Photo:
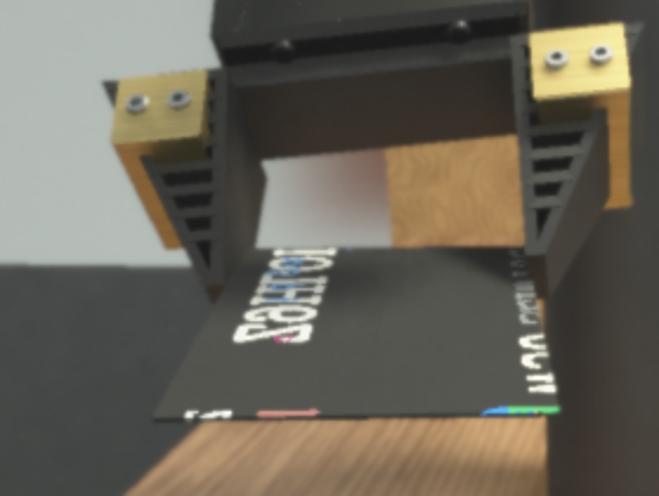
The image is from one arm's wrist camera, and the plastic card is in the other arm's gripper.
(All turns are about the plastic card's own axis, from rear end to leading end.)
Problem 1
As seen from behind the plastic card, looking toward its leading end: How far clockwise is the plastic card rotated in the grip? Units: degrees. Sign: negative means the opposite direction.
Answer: -6
